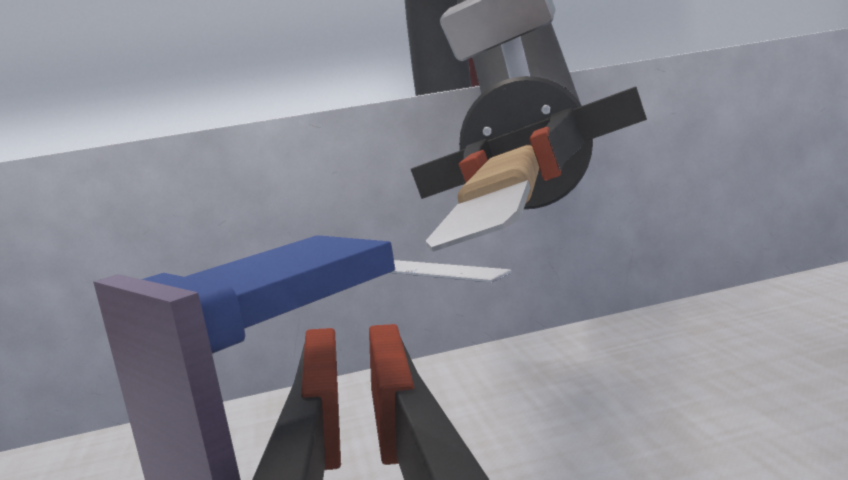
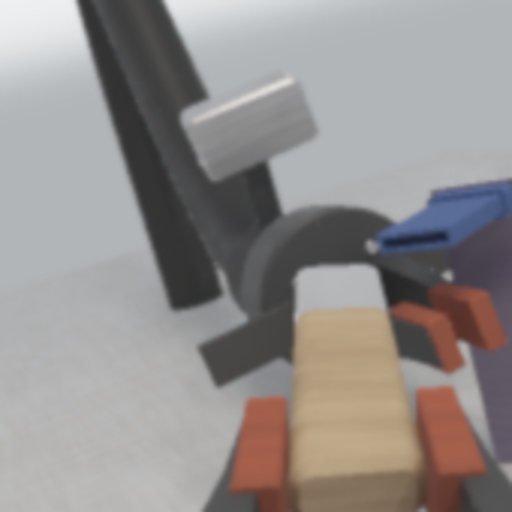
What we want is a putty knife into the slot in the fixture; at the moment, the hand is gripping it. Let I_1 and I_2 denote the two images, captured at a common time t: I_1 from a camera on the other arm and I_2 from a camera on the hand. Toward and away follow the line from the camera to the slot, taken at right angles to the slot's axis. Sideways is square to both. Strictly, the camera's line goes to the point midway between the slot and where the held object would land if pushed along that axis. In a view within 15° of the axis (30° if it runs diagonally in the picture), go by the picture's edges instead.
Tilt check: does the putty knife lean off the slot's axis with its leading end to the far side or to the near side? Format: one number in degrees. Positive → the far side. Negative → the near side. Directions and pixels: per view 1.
-34
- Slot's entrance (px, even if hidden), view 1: [353, 252]
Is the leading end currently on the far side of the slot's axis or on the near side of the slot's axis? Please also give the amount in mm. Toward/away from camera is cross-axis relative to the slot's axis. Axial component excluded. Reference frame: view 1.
Near side, 15.9 mm
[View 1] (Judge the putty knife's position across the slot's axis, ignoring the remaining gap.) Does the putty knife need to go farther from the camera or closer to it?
Farther from the camera, by 15.9 mm.
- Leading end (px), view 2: [336, 268]
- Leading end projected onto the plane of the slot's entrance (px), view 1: [404, 261]
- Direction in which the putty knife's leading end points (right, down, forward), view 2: [-0.13, -0.24, 0.96]
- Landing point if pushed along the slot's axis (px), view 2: [370, 248]
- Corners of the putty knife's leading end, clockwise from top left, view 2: [308, 267], [365, 265], [365, 268], [308, 271]
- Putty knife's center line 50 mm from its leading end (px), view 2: [341, 315]
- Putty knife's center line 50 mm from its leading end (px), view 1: [489, 201]
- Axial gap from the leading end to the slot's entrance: 19.5 mm
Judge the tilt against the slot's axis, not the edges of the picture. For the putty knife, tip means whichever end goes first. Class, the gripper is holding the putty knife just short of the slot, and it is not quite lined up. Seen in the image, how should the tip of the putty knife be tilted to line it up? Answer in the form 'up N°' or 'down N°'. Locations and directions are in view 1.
up 8°
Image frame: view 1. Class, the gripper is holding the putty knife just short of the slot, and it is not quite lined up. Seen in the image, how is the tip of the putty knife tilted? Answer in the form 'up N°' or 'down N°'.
down 8°
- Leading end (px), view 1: [467, 237]
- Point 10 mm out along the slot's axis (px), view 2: [398, 250]
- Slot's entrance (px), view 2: [413, 240]
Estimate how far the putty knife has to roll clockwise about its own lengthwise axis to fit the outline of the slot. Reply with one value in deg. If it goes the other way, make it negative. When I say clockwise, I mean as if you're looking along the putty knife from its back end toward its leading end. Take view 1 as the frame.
-13
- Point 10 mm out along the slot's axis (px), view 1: [386, 240]
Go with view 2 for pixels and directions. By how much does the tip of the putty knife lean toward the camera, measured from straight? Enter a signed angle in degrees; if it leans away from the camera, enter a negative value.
-33°
